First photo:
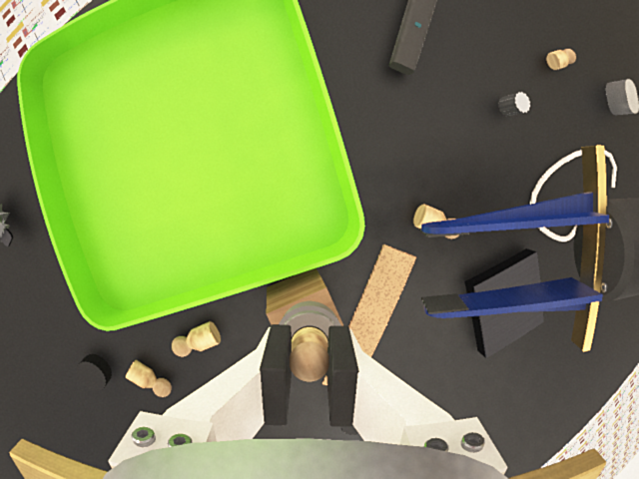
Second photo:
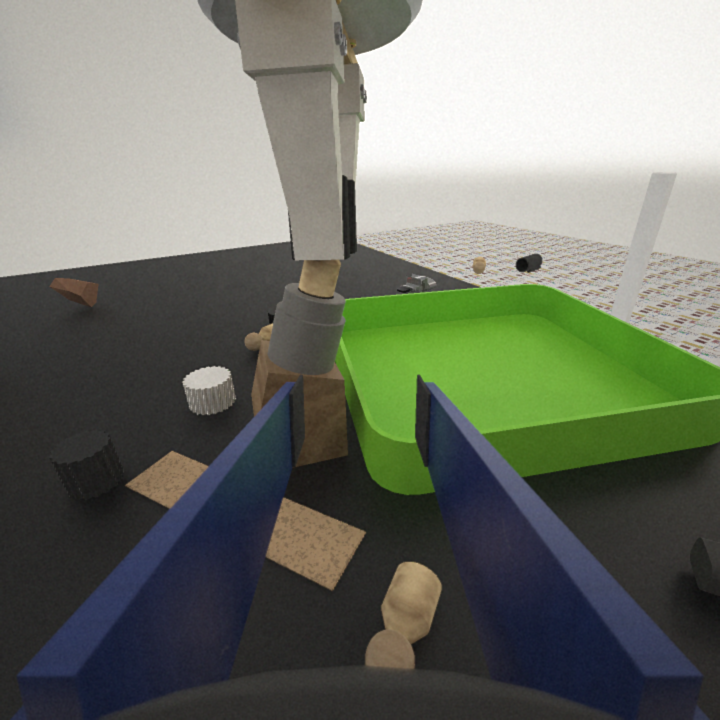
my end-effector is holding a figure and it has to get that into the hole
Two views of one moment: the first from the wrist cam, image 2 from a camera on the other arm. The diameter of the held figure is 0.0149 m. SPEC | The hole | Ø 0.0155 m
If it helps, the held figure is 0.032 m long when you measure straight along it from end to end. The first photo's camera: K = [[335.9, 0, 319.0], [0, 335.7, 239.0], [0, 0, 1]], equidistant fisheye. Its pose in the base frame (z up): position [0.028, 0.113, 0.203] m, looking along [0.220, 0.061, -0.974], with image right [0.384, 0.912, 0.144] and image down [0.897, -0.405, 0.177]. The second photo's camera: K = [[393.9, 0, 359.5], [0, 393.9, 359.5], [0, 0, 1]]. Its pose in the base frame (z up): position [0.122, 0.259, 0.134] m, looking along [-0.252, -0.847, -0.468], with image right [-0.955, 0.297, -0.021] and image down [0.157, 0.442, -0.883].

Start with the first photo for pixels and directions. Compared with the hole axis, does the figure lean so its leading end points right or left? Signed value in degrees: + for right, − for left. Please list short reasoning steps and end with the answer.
Leading end at [309, 345]
30 mm back along its center line: [309, 365]
If it were straight, that would be at [309, 365]
The difference has a component of 0.0 px left
At about 3.18 px/mm, that's 0.0 / 3.18 = 0.0 mm
Its rear end leans asin(0.0 / 30) = 0° that way
Answer: 0
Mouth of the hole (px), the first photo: [309, 344]
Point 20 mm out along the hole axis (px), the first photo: [309, 356]
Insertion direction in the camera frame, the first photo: [-0.03, 0.09, 1.00]
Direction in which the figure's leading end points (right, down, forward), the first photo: [-0.03, 0.09, 1.00]
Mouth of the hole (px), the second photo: [316, 292]
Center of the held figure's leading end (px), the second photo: [315, 291]
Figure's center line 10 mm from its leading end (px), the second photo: [321, 268]
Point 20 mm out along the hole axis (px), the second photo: [326, 245]
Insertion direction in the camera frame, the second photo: [-0.26, 0.89, 0.37]
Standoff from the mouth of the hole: 0.4 mm
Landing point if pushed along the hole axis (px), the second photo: [315, 292]
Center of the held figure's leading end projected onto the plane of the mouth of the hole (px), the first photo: [309, 344]
